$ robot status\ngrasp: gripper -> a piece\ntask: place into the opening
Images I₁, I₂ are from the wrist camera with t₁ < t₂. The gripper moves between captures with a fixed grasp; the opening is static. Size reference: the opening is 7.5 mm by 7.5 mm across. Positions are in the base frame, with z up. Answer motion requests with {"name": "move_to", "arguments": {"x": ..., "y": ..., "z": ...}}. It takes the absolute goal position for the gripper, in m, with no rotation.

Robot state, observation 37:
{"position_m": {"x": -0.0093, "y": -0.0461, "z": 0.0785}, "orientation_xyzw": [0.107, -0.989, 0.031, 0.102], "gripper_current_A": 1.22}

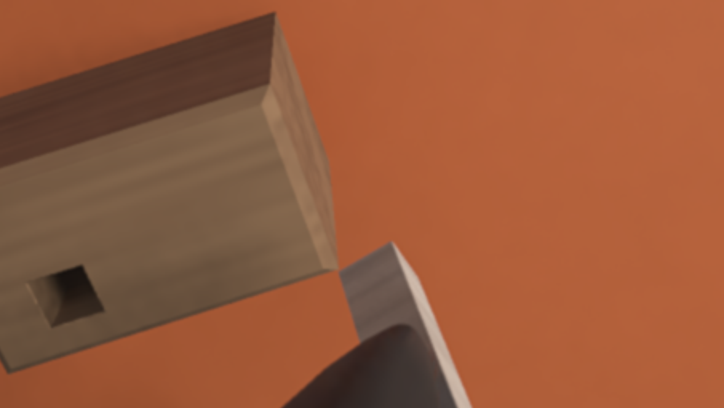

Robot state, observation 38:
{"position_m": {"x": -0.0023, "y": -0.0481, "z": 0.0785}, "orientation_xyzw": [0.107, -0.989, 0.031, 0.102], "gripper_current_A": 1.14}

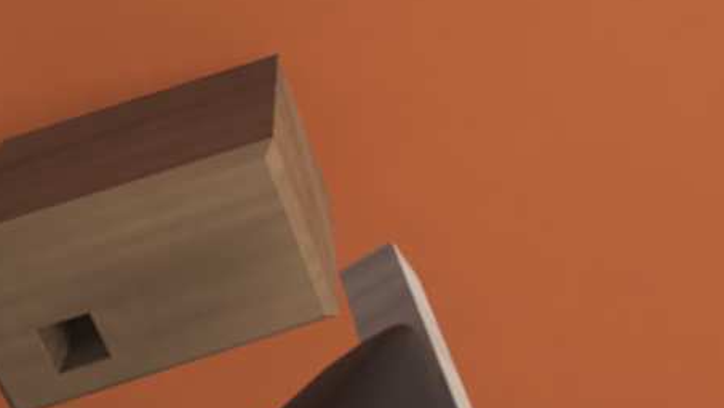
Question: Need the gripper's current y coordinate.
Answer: -0.0481 m
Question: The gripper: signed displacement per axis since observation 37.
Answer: {"x": 0.0070, "y": -0.0020, "z": 0.0000}
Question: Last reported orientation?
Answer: [0.107, -0.989, 0.031, 0.102]
